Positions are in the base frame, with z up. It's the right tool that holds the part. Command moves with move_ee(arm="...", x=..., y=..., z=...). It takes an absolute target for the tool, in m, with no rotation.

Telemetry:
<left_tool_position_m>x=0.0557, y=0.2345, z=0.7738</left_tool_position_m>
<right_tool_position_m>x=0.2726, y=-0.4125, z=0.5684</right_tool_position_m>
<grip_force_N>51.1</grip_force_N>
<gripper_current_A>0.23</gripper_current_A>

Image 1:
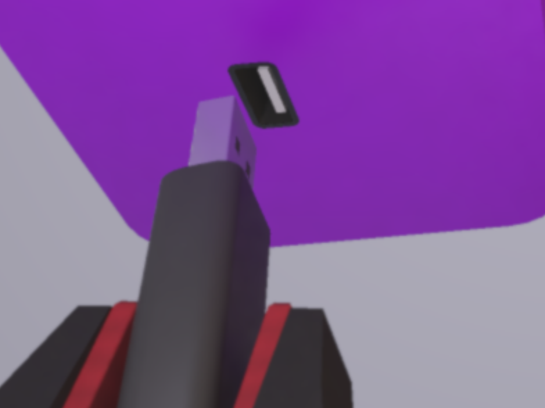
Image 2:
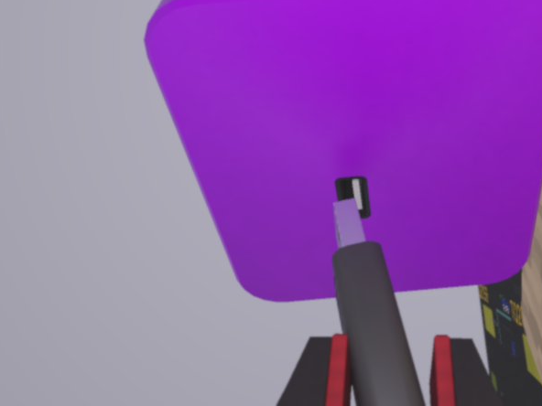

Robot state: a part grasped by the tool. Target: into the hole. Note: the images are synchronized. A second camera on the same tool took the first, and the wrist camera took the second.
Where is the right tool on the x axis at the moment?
0.2726
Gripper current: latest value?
0.23 A
